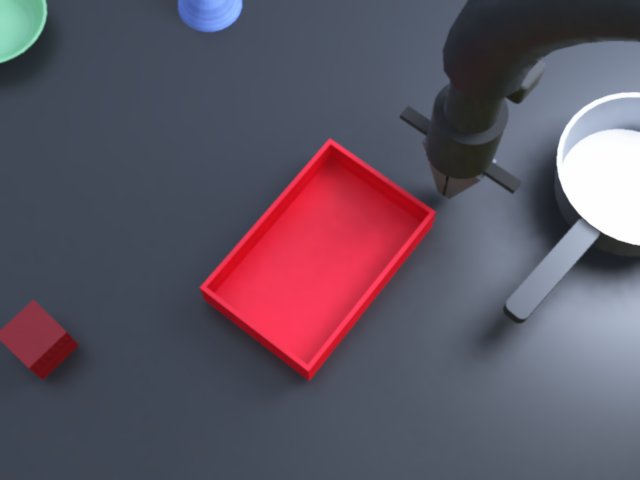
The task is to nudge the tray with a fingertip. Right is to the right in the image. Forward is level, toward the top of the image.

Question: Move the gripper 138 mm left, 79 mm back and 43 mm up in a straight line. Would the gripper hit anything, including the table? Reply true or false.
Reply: true
